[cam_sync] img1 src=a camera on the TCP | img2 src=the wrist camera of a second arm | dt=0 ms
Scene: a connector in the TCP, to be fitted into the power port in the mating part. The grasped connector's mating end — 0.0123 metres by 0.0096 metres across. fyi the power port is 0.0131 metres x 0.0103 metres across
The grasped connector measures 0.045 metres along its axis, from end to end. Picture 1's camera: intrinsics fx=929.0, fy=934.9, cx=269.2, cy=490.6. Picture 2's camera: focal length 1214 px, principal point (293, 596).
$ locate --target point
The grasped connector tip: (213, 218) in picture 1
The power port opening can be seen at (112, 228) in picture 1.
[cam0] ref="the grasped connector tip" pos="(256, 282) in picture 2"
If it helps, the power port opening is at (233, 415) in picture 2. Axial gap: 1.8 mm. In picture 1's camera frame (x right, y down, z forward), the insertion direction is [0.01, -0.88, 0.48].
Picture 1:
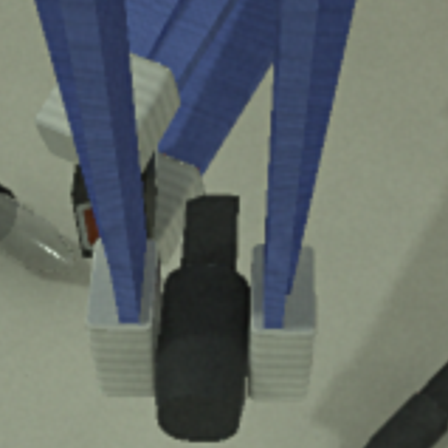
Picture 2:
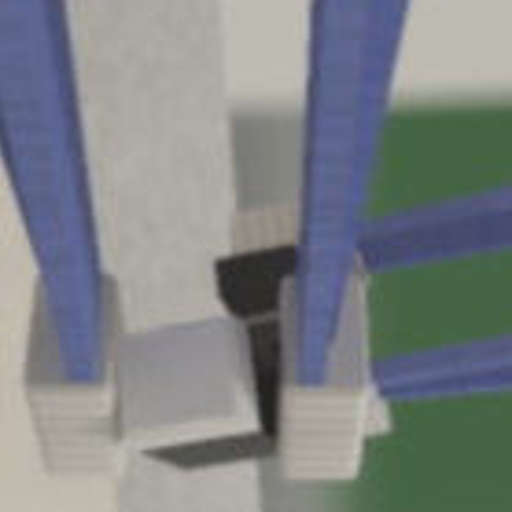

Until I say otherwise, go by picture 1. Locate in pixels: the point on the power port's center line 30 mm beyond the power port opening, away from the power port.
(97, 356)
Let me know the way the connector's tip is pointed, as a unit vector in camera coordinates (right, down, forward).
[0.02, -0.87, 0.49]
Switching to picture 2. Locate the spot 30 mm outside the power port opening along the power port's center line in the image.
(281, 446)
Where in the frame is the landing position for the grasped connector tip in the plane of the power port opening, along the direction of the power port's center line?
(253, 278)
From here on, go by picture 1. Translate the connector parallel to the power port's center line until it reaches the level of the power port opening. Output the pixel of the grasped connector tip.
(213, 211)
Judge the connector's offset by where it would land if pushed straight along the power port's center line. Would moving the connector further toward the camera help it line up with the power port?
No
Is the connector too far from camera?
No
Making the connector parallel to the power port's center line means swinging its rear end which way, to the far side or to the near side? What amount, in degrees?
Far side, 0.4 degrees
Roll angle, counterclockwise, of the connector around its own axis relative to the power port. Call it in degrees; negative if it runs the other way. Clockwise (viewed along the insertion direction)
0.0
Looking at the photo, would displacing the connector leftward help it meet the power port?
Yes
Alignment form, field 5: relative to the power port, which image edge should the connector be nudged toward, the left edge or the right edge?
Left edge
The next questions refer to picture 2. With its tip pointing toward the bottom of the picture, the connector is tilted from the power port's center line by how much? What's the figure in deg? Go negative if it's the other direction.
-0.9
